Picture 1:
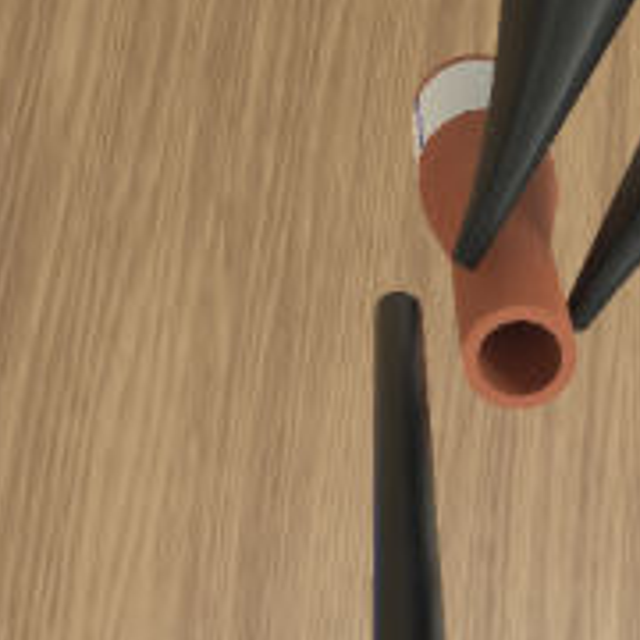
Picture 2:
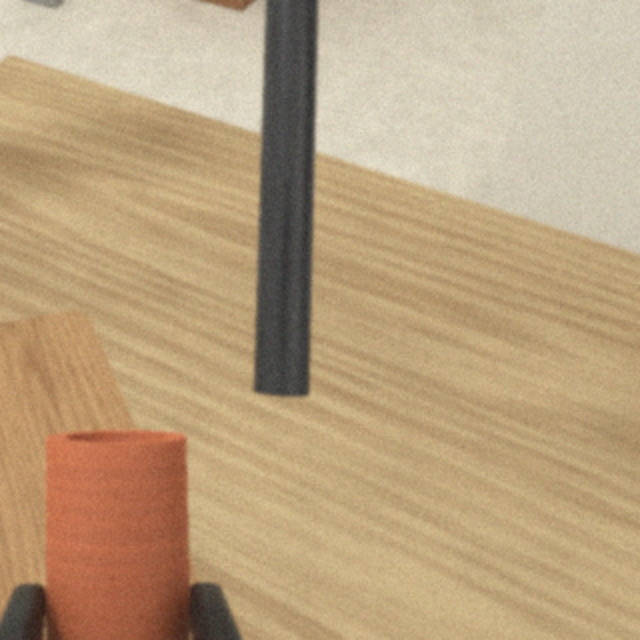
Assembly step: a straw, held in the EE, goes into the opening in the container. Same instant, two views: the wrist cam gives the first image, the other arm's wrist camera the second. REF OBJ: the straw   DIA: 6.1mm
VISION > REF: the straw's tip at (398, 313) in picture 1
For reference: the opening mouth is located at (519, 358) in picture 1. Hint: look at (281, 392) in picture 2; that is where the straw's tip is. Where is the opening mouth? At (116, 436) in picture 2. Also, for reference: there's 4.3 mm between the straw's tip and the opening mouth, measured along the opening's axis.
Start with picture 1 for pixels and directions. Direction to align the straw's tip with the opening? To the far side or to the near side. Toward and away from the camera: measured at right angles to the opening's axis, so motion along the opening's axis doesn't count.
far side
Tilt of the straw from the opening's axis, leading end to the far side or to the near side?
far side
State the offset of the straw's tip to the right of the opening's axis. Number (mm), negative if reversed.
-14.6
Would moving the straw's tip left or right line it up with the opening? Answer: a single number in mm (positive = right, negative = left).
14.6
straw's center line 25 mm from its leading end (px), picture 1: (400, 392)
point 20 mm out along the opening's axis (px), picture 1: (534, 436)
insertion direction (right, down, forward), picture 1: [0.00, -0.40, 0.92]
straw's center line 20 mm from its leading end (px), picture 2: (286, 209)
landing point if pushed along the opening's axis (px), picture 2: (282, 433)
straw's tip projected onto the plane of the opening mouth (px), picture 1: (397, 298)
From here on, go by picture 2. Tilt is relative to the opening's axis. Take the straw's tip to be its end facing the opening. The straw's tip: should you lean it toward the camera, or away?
toward
